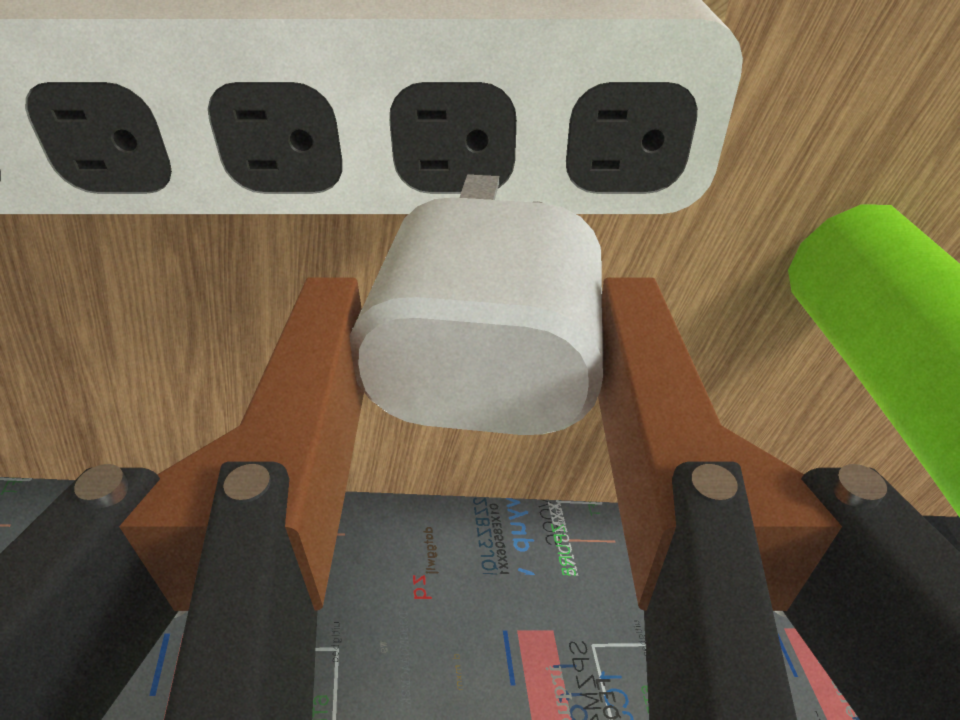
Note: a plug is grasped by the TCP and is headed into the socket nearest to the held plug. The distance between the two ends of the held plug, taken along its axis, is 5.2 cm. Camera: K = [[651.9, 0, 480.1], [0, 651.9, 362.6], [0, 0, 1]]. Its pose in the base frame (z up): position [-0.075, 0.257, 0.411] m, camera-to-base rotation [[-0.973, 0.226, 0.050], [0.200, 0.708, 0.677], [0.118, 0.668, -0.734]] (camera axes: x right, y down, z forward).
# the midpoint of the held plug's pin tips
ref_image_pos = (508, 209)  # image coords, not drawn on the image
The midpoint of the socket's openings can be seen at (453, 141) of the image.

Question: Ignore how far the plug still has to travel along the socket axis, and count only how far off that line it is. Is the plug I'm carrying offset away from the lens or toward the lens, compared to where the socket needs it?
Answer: It's offset toward the lens.

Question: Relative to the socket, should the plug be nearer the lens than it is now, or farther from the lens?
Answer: Farther

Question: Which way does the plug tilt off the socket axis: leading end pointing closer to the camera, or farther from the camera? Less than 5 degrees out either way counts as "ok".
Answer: ok

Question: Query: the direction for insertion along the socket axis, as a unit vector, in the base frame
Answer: [-0.12, 0.02, -0.99]

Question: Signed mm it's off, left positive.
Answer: -12.3 mm

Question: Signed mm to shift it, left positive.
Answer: 12.3 mm

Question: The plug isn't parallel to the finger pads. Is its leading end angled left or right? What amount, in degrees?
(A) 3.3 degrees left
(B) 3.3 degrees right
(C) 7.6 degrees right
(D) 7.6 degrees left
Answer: C

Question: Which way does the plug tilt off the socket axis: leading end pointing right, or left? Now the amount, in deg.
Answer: right, 7.6 degrees

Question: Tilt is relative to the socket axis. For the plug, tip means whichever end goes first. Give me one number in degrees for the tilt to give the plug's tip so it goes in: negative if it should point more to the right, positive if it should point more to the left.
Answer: +7.6°

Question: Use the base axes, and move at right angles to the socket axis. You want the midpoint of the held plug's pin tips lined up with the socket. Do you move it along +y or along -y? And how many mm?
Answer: -y, 0.3 mm

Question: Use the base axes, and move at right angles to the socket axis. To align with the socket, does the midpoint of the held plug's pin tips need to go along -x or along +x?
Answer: +x

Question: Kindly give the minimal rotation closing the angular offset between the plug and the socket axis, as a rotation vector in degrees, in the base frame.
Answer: [-3, -7, 0]

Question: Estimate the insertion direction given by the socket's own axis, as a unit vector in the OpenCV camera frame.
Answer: [0.00, -0.67, 0.74]

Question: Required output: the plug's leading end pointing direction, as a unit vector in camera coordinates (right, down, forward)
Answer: [0.13, -0.64, 0.76]

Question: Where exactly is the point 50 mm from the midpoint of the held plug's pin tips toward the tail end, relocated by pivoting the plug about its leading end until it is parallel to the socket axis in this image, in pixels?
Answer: (519, 379)

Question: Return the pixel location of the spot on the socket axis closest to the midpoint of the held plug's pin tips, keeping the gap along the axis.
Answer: (447, 218)

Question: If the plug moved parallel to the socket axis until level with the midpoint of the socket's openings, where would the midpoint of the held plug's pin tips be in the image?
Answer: (503, 132)
